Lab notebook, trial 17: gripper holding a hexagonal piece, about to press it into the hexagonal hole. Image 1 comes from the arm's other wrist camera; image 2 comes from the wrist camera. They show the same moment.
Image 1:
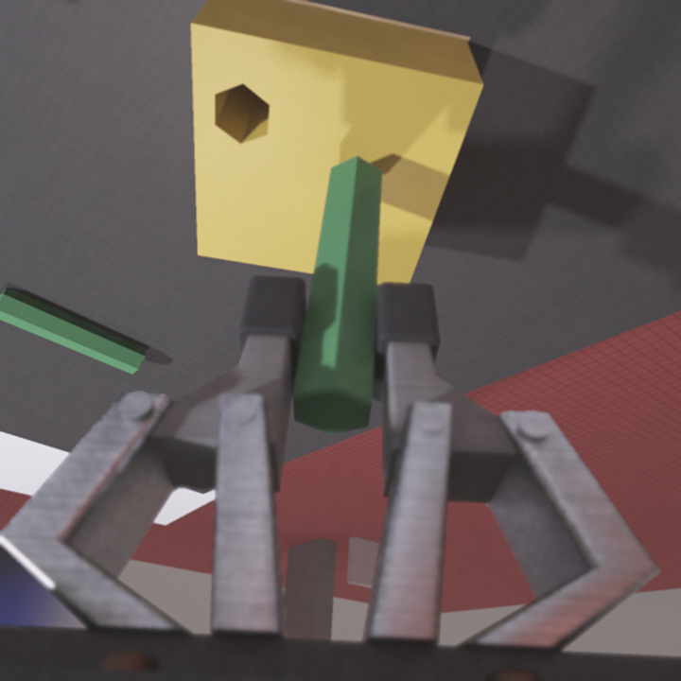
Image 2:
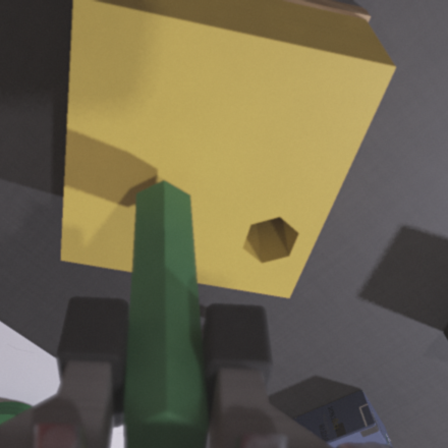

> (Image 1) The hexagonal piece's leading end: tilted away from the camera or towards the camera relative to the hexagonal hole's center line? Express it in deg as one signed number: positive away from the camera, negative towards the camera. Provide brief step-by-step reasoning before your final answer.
Leading end at [355, 181]
50 mm back along its center line: [341, 321]
If it were straight, that would be at [352, 316]
The difference has a component of 7.5 px away from the camera
At about 3.67 px/mm, that's 7.5 / 3.67 = 2.0 mm
Its rear end leans asin(2.0 / 50) = 2° that way, so its leading end points towards the camera
So: -2
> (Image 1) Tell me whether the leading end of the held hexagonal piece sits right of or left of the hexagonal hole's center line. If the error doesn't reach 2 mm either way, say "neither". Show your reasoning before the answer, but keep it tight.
Leading end at [355, 181], hexagonal hole at [241, 115]
Gap along the axis ≈ 6.7 mm
Pushed straight in, it lands at [356, 168]
Its miss has a component of 121.9 px right
Scale that way ≈ 3.88 px/mm
Offset = 121.9 / 3.88 = 31.4 mm
So: Right
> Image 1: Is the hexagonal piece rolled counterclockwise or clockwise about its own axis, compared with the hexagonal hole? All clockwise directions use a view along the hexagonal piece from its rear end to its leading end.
Counterclockwise
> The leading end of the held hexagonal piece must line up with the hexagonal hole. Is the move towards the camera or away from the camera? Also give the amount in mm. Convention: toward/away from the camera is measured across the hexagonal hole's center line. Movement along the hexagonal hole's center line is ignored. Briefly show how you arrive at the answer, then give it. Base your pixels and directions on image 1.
Image 1: leading end at [355, 181], hexagonal hole at [241, 115]
Image 2: leading end at [163, 207], hexagonal hole at [270, 240]
Let g be the gap along the axis, d the offset away from image 1's camera, and s the offset to the right in image 1
s ≈ 31.4 mm
In image 1 it looks 2.3 mm out along the axis: 0.45 g + 0.87 d - 0.22 s = 2.3
In image 2 it looks -13.0 mm out along the axis: 0.59 g - 0.71 d - 0.38 s = -13.0
Solving: g = 6.7 mm, d = 7.1 mm
So: 7.1 mm towards
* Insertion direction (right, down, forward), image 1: [0.03, -0.74, 0.67]
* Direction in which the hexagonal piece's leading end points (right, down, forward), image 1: [0.08, -0.76, 0.65]
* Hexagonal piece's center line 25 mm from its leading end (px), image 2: [163, 267]
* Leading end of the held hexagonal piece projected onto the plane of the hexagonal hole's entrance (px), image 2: [164, 192]
